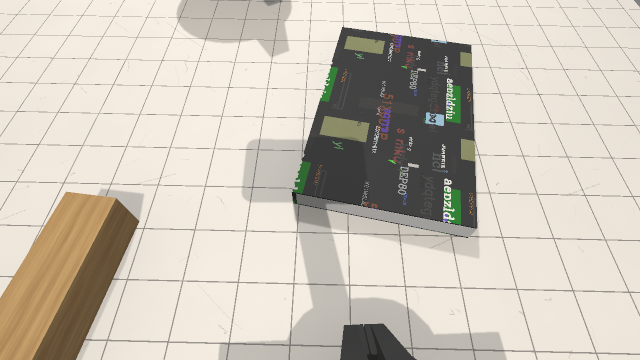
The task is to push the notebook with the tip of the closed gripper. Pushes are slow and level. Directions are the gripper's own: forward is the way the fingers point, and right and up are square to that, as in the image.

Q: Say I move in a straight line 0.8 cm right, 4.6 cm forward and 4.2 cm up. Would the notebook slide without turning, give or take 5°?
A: Yes.
